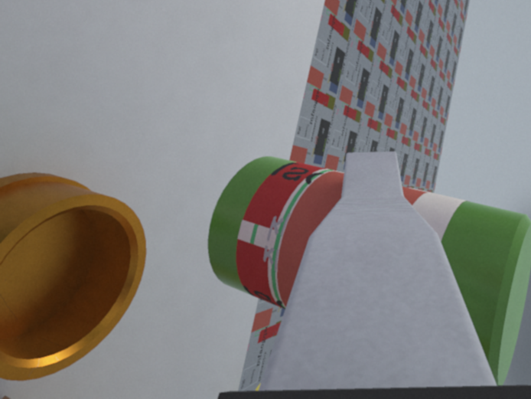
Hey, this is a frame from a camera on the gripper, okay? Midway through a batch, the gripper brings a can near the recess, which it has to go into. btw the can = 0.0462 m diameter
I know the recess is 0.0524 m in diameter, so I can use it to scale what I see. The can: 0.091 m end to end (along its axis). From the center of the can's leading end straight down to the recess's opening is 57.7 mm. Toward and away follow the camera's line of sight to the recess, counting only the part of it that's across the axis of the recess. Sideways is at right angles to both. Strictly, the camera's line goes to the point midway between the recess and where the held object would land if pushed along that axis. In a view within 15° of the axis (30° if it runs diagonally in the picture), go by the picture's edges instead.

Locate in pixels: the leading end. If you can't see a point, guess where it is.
(253, 219)

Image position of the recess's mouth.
(71, 283)

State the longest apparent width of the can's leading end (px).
124 px

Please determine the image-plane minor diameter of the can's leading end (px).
73 px

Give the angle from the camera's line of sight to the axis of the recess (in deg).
42 degrees

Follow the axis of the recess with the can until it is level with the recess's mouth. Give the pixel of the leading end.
(135, 187)

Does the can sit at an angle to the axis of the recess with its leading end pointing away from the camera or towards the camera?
Away

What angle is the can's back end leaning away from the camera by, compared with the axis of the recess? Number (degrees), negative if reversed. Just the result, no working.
-4

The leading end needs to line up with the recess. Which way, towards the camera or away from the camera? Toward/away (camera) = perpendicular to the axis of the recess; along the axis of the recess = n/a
Towards

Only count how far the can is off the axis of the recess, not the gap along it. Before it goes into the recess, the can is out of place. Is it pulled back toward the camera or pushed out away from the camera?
Pushed out

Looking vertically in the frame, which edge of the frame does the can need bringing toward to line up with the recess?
The bottom edge

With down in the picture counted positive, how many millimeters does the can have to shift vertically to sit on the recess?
39 mm

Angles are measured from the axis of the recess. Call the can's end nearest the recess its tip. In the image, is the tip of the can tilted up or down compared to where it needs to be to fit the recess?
up
